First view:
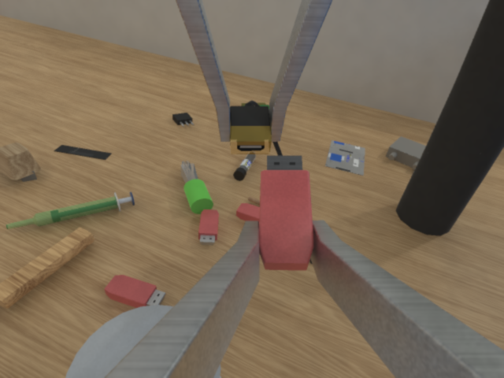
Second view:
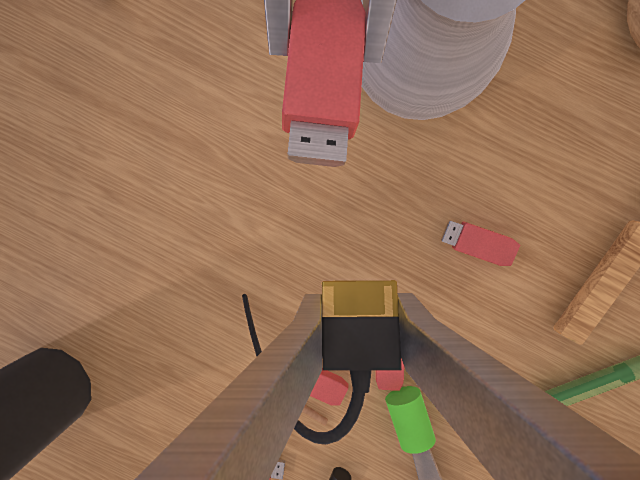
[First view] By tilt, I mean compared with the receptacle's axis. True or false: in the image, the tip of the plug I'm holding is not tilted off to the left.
True
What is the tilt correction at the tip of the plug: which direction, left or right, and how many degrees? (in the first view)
Left, 5°
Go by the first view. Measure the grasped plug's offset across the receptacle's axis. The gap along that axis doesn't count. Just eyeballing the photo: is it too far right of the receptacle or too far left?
It's too far right.
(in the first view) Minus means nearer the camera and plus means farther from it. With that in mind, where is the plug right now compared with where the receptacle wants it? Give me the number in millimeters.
-25.7 mm
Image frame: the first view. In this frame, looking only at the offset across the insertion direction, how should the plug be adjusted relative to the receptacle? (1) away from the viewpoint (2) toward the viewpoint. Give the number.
1
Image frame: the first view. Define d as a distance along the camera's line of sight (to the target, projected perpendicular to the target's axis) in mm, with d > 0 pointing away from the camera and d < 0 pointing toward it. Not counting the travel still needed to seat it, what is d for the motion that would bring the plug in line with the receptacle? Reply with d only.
25.7
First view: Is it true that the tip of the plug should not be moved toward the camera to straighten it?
No
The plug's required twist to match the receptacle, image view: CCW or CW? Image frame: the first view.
CW
